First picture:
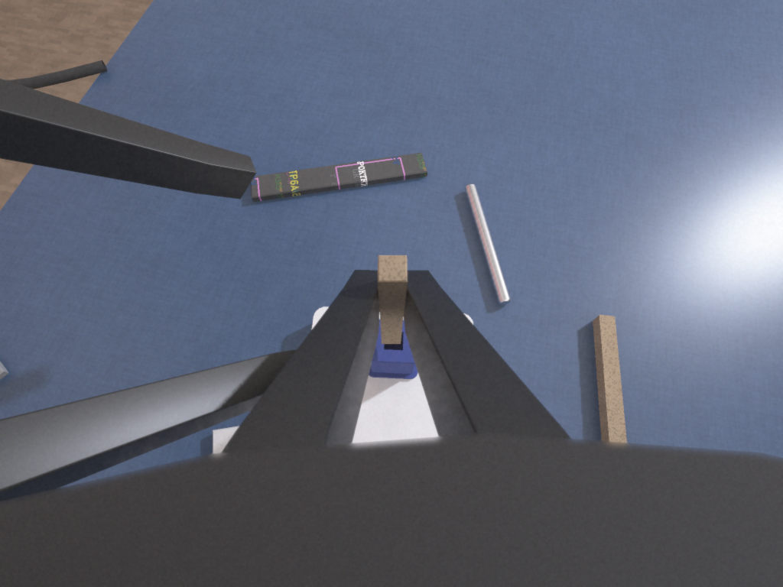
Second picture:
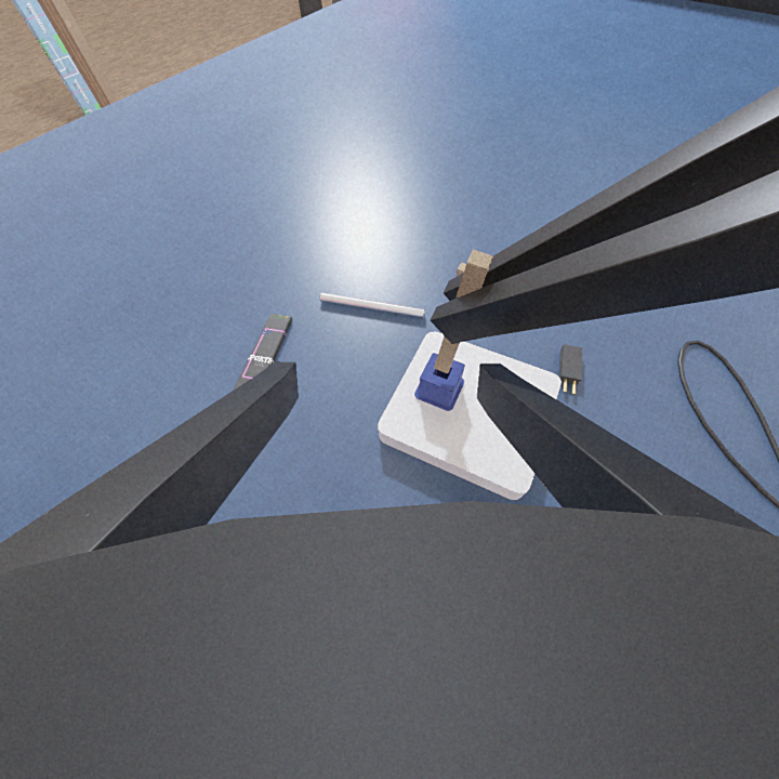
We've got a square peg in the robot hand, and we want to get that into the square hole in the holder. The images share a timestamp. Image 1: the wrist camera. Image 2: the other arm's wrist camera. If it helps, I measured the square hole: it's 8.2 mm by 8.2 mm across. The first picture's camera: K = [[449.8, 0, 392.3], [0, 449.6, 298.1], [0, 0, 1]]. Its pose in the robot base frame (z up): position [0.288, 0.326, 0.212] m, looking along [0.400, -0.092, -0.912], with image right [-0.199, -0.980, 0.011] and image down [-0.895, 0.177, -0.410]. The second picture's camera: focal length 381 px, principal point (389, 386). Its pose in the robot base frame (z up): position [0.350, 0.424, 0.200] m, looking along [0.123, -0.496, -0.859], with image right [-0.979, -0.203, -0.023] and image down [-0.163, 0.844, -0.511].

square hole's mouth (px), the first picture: (393, 340)
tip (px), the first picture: (391, 334)
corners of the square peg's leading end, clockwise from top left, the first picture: (381, 325), (400, 325), (400, 344), (381, 344)
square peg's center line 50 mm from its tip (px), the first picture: (391, 294)
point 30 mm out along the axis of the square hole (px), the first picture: (394, 313)
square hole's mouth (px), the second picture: (442, 371)
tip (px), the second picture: (443, 365)
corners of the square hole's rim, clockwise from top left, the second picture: (438, 362), (452, 367), (447, 379), (432, 374)
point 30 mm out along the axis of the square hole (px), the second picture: (449, 335)
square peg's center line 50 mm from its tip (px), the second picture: (466, 299)
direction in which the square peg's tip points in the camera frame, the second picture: [-0.06, 0.48, 0.88]
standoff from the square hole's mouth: 6.9 mm
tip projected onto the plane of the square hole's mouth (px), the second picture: (441, 372)
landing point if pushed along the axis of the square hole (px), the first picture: (390, 340)
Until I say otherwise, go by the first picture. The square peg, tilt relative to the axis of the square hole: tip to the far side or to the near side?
far side
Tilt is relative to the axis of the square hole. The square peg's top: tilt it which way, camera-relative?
Away from the camera.
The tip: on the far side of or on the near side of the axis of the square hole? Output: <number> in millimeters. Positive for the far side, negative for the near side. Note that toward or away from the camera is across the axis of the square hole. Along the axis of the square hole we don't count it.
0.0
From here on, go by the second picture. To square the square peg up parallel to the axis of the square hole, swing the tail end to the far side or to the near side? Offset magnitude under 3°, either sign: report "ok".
ok
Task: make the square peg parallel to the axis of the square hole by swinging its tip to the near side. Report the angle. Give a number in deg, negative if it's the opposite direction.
1
